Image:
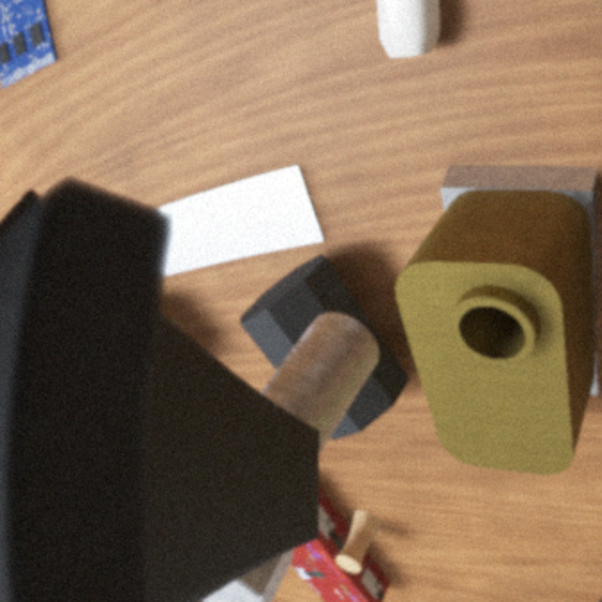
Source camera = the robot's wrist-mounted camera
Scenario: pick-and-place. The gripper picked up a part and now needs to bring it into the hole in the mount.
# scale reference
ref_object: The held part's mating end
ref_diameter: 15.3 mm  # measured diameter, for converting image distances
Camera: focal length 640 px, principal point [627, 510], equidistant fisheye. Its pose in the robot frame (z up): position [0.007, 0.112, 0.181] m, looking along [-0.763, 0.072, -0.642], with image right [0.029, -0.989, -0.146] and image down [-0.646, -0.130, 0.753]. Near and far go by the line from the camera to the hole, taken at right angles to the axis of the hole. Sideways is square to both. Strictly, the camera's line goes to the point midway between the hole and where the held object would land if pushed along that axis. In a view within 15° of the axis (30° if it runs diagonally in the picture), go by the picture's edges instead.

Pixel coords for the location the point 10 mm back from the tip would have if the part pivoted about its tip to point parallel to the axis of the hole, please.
[322, 379]
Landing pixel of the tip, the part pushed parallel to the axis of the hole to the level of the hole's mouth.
[416, 237]
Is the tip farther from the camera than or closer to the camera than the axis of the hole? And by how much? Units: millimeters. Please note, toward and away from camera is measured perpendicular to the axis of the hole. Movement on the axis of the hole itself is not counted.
16.1 mm closer
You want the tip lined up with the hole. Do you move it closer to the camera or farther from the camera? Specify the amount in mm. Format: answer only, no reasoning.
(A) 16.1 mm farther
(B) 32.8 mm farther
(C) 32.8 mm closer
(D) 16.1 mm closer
A
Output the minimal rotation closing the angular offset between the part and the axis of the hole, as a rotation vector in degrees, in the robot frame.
[3, -1, 0]
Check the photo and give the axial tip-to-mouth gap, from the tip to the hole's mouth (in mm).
38.2
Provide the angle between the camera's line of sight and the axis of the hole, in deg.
44
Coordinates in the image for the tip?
[344, 343]
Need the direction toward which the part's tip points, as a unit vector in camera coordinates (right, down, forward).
[0.19, -0.80, 0.57]
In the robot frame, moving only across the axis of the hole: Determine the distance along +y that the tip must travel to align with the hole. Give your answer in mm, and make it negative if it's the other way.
-14.9
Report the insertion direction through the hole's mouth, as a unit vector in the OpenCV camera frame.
[0.15, -0.82, 0.56]
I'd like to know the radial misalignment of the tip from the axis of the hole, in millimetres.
32.6
